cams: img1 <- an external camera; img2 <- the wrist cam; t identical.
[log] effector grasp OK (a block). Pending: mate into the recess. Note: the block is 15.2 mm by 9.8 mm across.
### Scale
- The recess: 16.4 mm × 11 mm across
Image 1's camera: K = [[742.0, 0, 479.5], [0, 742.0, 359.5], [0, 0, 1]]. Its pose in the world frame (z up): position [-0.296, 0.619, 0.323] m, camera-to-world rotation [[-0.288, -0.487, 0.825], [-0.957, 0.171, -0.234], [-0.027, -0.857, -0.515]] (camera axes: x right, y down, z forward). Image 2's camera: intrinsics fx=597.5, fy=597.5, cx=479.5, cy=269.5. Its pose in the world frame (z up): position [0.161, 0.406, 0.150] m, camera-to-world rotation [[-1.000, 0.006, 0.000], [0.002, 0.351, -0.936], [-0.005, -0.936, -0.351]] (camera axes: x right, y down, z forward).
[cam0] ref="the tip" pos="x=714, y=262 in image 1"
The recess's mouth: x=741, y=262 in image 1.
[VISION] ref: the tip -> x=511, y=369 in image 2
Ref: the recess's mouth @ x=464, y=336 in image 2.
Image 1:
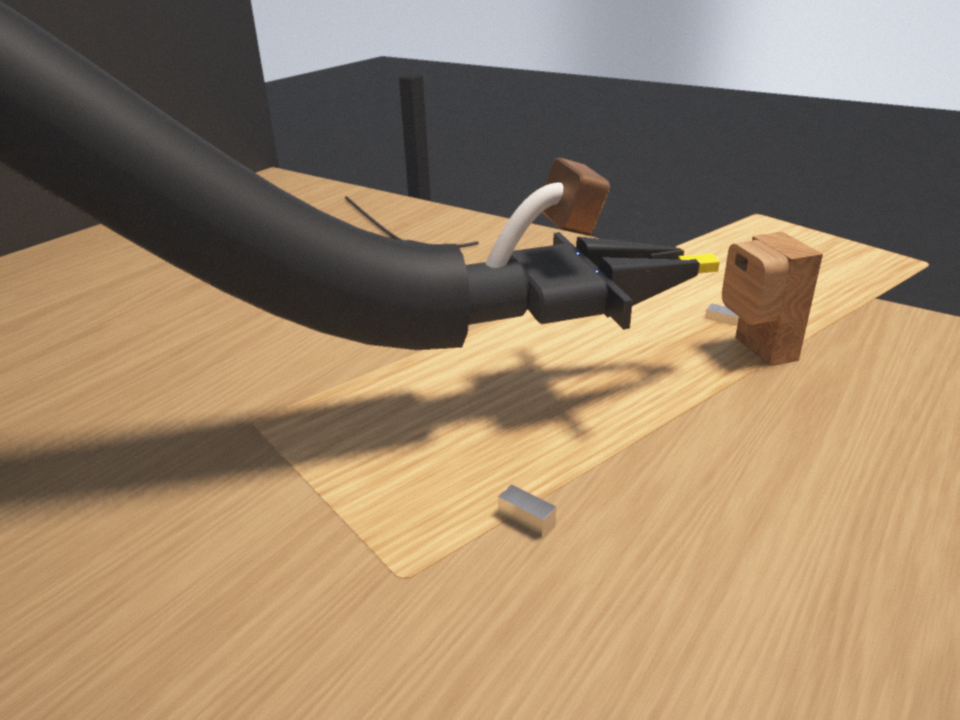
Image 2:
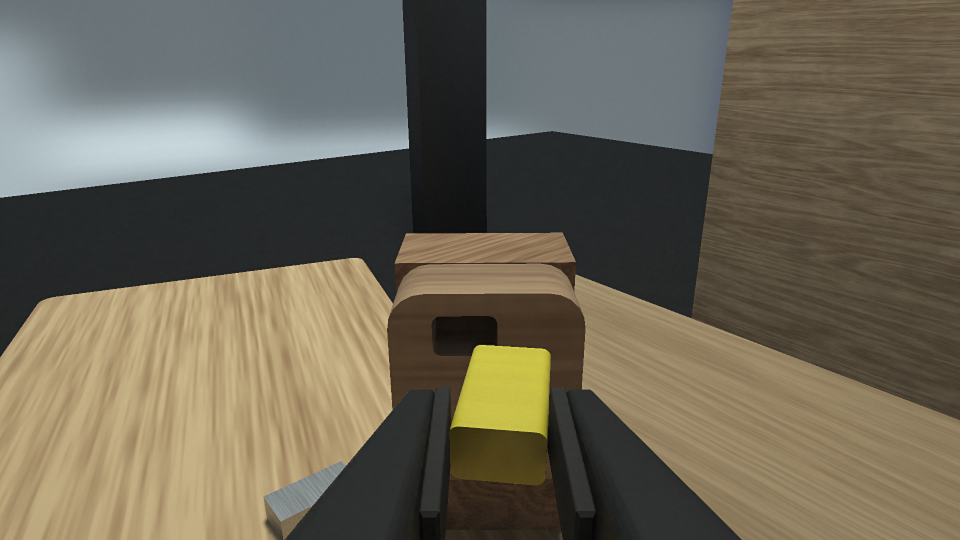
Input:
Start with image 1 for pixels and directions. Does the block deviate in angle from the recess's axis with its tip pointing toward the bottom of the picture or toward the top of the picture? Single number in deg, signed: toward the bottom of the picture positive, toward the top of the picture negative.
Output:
+4

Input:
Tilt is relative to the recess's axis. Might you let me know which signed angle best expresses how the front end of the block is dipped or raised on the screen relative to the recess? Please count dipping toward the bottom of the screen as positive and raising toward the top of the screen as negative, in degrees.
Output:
+4°

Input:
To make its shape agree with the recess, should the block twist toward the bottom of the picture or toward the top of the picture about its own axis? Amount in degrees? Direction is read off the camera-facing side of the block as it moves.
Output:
0°

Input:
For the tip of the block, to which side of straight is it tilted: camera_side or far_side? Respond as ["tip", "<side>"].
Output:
["tip", "camera_side"]

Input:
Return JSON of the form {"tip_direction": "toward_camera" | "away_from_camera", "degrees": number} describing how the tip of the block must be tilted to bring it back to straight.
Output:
{"tip_direction": "away_from_camera", "degrees": 7}

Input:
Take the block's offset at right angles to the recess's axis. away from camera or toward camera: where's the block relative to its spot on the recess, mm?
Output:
toward camera, 12.8 mm

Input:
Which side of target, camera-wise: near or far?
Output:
Near.

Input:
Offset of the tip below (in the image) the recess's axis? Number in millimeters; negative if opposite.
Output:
-2.9

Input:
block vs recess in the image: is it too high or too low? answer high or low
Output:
high
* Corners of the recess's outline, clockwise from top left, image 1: x=736, y=251, x=748, y=259, x=746, y=272, x=734, y=264
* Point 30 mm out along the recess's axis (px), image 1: x=707, y=267
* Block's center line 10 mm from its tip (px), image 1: x=702, y=263
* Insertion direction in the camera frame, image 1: [0.96, -0.17, 0.23]
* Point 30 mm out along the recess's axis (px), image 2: x=461, y=403
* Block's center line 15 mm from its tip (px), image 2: x=504, y=412
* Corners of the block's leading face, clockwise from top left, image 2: x=473, y=344, x=551, y=349, x=549, y=393, x=473, y=388
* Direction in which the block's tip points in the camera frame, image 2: [0.13, -0.34, 0.93]
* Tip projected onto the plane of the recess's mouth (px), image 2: x=504, y=304
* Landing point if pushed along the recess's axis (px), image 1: x=750, y=257

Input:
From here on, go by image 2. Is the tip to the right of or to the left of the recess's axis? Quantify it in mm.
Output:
10.1 mm right

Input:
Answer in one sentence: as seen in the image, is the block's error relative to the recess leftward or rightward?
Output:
Its error is rightward.
